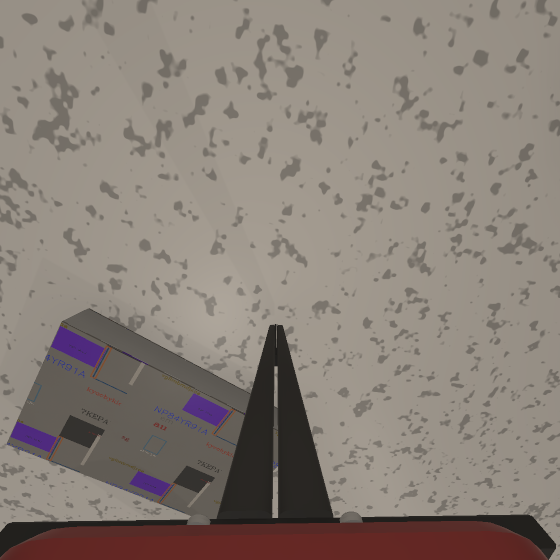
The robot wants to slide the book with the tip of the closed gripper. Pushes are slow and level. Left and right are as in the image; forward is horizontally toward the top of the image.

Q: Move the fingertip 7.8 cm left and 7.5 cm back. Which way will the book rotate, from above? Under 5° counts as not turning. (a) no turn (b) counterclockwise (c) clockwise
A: a

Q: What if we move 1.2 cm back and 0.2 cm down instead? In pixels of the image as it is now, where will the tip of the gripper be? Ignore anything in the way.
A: (276, 341)
